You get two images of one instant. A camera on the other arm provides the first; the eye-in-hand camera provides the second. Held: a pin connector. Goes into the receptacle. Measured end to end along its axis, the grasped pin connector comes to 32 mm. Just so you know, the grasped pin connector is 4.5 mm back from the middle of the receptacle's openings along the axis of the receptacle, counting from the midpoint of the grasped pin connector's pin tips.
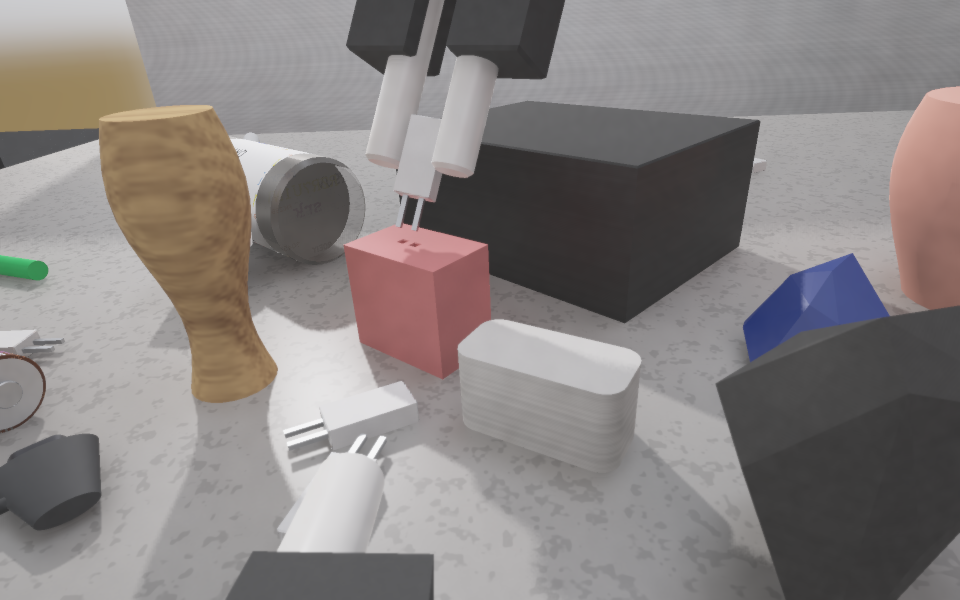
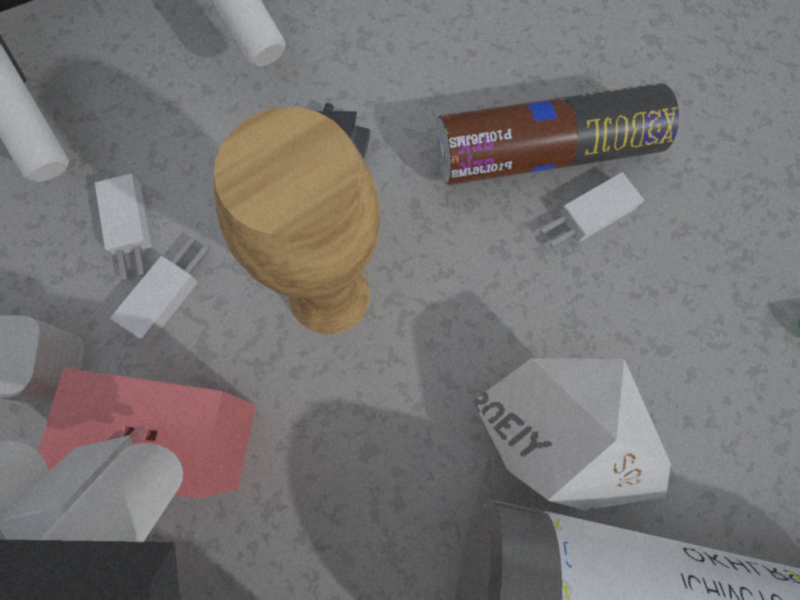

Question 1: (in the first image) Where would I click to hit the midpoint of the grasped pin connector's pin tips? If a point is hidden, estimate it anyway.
(406, 228)
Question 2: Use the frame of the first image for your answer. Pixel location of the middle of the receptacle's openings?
(409, 243)
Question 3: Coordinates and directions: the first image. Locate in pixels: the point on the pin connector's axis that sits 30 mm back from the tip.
(430, 128)
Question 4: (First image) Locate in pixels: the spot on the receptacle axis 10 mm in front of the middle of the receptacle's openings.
(405, 210)
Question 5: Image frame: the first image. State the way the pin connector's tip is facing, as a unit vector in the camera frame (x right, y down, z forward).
[-0.24, 0.97, 0.02]
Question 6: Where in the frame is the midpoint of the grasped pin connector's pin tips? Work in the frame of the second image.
(131, 431)
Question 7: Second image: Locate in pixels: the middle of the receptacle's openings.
(139, 433)
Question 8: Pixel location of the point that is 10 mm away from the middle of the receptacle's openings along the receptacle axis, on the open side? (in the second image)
(118, 431)
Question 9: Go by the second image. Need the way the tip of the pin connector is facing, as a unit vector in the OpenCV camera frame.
[0.00, -0.25, 0.97]
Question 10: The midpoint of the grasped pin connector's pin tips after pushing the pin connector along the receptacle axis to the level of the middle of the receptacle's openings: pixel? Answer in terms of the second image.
(139, 432)
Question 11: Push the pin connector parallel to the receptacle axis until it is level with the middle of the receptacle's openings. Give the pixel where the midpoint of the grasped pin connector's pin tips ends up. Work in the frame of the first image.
(408, 243)
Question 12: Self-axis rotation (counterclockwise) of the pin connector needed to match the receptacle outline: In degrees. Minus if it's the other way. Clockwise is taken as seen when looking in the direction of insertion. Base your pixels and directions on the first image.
-22
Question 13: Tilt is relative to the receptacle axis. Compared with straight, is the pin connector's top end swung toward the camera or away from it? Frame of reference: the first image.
The top end is swung away from the camera.
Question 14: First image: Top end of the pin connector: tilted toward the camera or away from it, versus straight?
Away
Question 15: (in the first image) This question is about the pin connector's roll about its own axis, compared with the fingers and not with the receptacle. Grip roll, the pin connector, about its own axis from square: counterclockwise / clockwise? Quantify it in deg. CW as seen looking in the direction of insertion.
counterclockwise, 15°
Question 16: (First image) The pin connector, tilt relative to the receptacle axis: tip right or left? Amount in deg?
left, 20°
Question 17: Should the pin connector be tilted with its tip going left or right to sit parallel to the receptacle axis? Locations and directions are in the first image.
right
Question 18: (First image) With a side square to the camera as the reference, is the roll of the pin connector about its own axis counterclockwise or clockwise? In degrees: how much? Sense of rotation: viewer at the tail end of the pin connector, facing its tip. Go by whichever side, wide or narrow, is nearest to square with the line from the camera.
clockwise, 23°
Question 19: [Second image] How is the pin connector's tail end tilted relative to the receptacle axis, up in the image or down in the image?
down
